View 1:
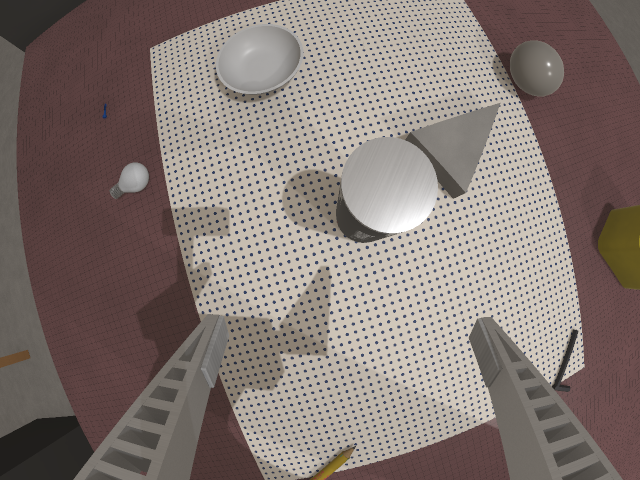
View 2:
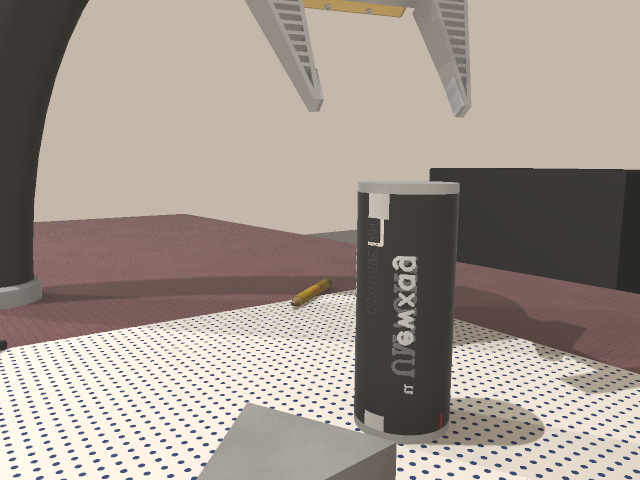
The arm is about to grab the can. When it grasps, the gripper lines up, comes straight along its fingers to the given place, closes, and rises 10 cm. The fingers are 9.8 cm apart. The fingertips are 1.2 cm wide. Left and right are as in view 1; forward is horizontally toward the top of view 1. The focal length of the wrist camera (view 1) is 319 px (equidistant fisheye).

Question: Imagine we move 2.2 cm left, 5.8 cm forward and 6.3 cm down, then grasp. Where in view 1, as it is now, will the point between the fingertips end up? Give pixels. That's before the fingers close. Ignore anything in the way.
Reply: (307, 204)

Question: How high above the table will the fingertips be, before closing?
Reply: 11.6 cm

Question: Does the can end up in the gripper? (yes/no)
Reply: no
